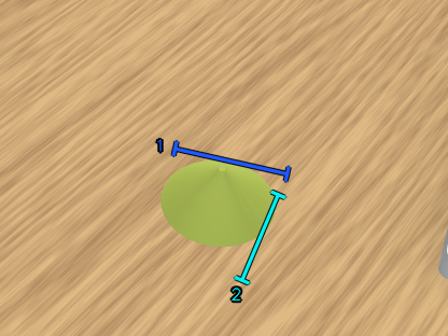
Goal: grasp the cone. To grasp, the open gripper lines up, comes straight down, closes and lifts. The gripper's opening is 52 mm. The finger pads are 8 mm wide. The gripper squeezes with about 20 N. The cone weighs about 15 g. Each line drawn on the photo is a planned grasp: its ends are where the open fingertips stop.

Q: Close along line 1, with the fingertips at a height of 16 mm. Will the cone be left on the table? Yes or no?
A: Yes
